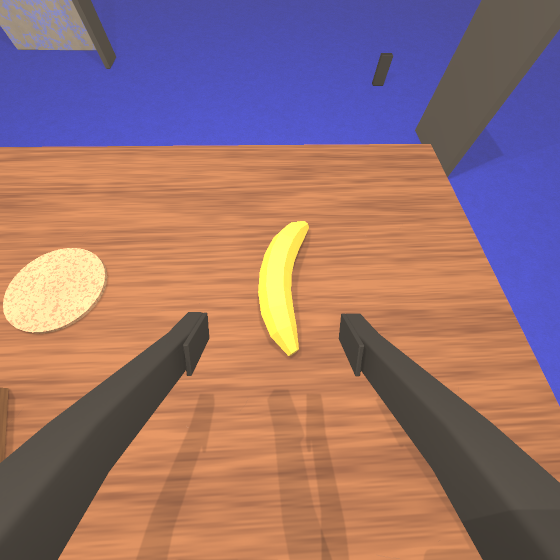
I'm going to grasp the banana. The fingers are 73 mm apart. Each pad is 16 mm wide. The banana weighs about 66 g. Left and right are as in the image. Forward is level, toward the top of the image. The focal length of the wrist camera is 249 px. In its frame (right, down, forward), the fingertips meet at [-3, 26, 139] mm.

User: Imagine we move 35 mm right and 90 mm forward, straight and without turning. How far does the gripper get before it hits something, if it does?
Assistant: All the way

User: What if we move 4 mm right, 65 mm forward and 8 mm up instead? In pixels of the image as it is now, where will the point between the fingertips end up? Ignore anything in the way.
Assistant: [281, 224]

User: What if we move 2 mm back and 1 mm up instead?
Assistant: [274, 328]

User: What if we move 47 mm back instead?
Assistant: [273, 421]

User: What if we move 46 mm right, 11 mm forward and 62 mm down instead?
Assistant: [331, 335]
